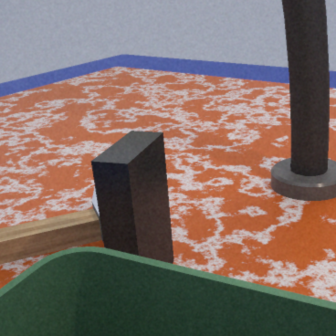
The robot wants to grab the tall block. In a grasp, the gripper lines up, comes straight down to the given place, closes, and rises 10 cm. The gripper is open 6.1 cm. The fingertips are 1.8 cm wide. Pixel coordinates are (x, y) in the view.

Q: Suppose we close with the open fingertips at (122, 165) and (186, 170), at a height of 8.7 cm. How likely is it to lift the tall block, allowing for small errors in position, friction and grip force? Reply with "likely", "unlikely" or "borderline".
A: unlikely
